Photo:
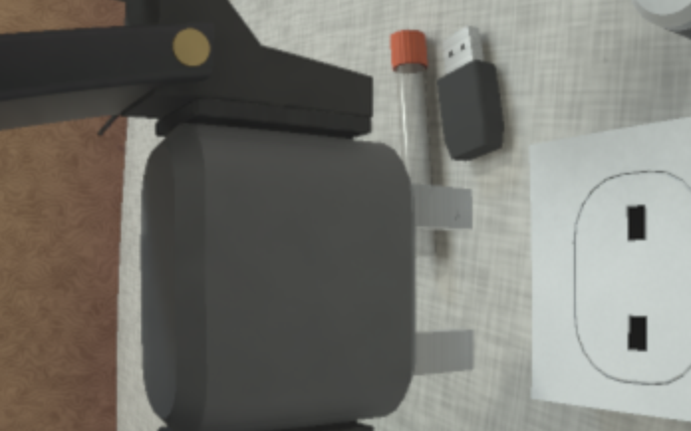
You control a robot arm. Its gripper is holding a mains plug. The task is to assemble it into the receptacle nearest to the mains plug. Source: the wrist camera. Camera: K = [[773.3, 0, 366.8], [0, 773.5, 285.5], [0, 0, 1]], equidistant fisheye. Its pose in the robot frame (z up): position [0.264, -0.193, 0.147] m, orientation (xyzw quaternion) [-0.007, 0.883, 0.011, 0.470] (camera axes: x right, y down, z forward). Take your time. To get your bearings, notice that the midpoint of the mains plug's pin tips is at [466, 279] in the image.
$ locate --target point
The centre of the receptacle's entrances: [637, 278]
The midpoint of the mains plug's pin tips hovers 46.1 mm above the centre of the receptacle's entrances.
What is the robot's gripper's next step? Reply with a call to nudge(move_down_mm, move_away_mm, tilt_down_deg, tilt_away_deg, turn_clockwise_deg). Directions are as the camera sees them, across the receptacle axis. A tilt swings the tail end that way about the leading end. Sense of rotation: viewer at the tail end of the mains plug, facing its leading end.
nudge(0.0, 0.3, 0, 0, 0)

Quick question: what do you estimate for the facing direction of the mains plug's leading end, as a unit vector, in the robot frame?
[0.00, 0.00, -1.00]

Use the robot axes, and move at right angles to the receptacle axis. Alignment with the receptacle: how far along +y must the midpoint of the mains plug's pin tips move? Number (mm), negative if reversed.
0.0

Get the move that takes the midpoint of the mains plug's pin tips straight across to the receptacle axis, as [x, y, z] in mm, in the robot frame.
[0.3, 0.0, 0.0]

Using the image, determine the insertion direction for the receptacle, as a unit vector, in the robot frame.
[0.00, 0.00, -1.00]

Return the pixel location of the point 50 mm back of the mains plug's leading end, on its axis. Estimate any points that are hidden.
[160, 281]

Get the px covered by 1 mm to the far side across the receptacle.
4.0

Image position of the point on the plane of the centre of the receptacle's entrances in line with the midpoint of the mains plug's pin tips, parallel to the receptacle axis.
[638, 278]

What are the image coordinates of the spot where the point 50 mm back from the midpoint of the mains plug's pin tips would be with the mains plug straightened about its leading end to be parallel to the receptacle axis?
[160, 282]

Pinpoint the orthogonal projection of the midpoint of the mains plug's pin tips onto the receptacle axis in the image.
[465, 279]
